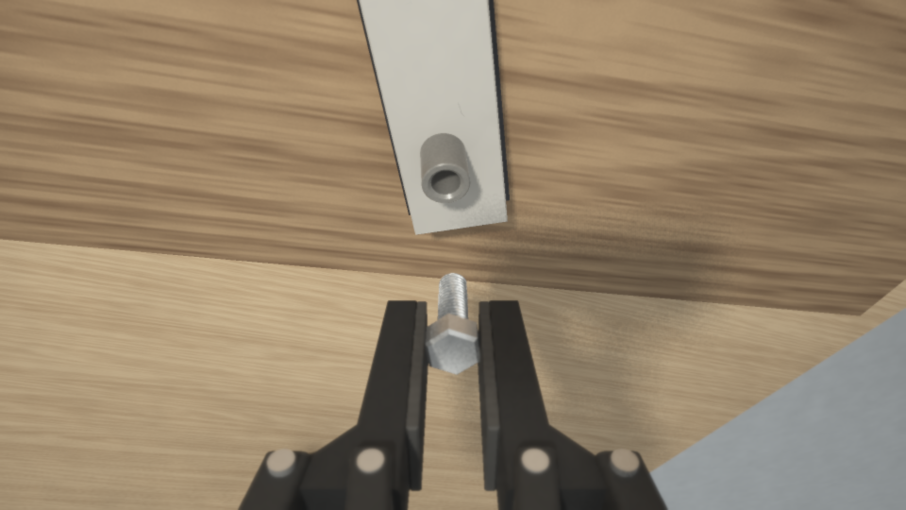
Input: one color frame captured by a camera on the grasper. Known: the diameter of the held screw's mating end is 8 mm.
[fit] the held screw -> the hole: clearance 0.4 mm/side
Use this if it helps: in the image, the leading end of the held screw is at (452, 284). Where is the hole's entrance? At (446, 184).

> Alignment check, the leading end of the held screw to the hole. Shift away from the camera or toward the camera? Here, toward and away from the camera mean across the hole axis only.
Toward
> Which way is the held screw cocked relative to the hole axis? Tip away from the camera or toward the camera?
Away
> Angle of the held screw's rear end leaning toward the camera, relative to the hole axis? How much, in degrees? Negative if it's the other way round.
12
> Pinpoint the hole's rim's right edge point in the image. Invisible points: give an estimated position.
(460, 183)
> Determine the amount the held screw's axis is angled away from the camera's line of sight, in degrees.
35
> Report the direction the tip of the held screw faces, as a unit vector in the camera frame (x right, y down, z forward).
[0.00, -0.53, 0.85]
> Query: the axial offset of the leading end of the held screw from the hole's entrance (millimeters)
26
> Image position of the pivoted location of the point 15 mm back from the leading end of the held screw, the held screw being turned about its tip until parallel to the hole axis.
(456, 325)
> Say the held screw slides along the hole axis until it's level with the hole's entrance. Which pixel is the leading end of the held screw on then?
(447, 224)
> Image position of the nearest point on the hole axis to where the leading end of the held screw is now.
(451, 243)
